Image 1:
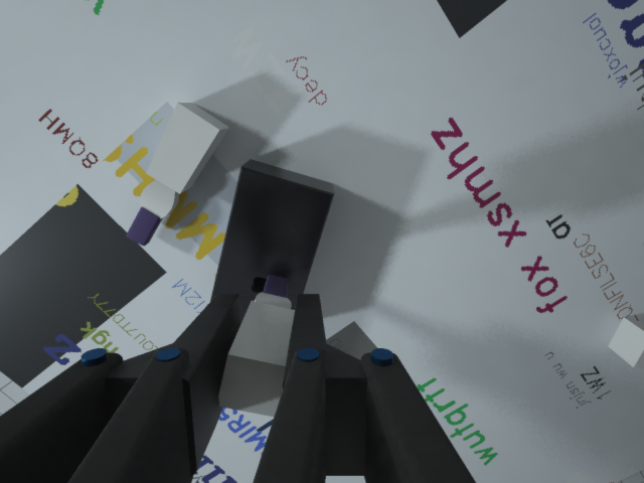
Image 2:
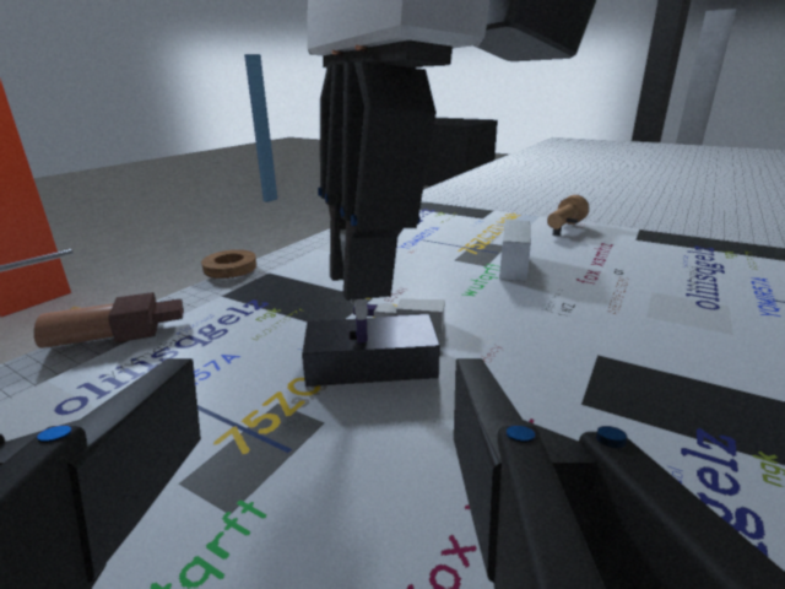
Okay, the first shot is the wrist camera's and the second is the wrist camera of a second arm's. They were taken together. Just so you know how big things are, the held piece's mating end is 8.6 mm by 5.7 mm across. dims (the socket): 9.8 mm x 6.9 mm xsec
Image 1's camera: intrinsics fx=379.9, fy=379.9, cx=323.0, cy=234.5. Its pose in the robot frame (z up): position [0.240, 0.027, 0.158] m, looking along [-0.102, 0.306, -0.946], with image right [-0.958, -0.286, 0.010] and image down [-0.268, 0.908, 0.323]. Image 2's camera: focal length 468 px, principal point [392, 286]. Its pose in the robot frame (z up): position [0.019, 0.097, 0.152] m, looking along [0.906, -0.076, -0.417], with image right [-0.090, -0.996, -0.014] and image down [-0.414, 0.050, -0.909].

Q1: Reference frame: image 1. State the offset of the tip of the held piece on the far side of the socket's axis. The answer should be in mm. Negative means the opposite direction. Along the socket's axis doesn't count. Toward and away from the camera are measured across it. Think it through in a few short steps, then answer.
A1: Image 1: tip at [277, 282], socket at [264, 286]
Image 2: tip at [362, 338], socket at [355, 335]
Let g be the gap along the axis, d the offset away from image 1's camera, and s the offset to the right in image 1
s ≈ 4.2 mm
In image 1 it looks -2.9 mm out along the axis: 0.46 g + 0.89 d - 0.03 s = -2.9
In image 2 it looks -2.0 mm out along the axis: 0.86 g - 0.51 s = -2.0
Solving: g = 0.2 mm, d = -3.2 mm
So: -3.2
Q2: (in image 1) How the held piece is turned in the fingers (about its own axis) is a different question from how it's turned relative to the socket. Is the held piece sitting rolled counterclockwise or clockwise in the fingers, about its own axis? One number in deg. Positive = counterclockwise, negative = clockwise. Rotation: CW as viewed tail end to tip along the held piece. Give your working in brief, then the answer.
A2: Across its tip, its midline runs from [267, 280] to [287, 284]
Square in the fingers, that would run from [266, 282] to [287, 282]
So it's rolled about 15° clockwise
So: -15
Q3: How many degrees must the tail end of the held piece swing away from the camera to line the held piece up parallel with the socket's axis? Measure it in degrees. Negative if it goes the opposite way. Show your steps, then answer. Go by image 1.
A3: Tip at [277, 282]
50 mm back along its center line: [260, 364]
If it were straight, that would be at [257, 363]
The difference has a component of 0.2 px away from the camera
At about 3.08 px/mm, that's 0.2 / 3.08 = 0.1 mm
Its tail end leans asin(0.1 / 50) = 0° that way
So: 0
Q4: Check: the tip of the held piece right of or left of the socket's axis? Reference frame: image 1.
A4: Right
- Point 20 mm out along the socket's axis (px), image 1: [257, 312]
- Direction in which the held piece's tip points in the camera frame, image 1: [-0.02, -0.33, 0.94]
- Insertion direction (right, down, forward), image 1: [-0.01, -0.32, 0.95]
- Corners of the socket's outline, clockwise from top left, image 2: [349, 331], [361, 330], [362, 339], [349, 340]
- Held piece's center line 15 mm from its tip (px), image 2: [361, 314]
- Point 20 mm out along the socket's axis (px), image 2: [354, 302]
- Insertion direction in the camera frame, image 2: [0.01, 0.91, 0.42]
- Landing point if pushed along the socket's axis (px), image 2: [362, 338]
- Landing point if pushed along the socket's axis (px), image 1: [277, 282]
